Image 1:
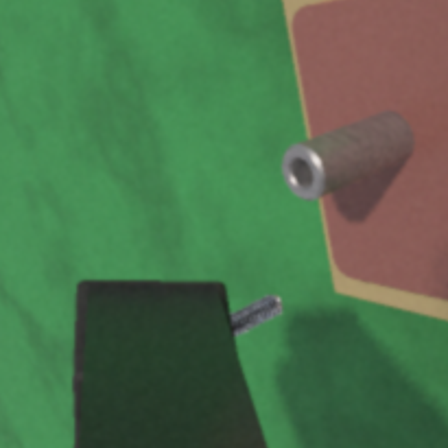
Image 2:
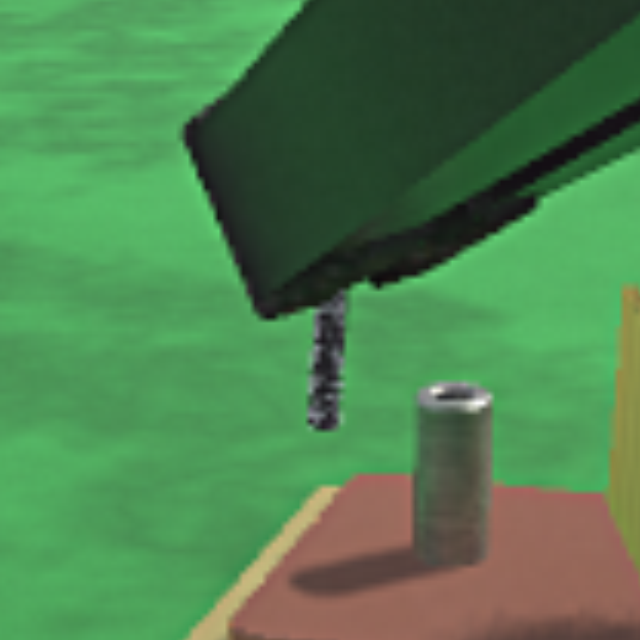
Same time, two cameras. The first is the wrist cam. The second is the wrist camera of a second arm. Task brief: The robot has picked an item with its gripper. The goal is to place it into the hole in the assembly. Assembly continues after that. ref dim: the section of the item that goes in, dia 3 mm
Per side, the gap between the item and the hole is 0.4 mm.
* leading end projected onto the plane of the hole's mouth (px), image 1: [288, 297]
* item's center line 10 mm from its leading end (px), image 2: [330, 315]
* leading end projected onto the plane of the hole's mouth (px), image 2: [323, 452]
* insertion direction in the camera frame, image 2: [0.03, 0.97, 0.24]
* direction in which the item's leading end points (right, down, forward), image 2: [-0.04, 0.97, 0.25]
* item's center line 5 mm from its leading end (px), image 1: [248, 317]
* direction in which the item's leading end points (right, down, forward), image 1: [0.82, -0.31, 0.48]
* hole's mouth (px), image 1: [300, 173]
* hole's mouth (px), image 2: [453, 393]

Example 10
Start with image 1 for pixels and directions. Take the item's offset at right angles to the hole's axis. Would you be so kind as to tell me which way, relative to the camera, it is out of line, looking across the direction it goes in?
Away from the camera
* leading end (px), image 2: [322, 426]
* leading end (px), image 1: [275, 303]

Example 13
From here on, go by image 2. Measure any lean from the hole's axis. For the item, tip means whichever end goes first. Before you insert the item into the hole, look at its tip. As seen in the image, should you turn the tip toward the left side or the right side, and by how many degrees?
The right side, 4 degrees

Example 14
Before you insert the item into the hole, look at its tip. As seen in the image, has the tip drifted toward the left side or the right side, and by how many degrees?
The left side, 4 degrees
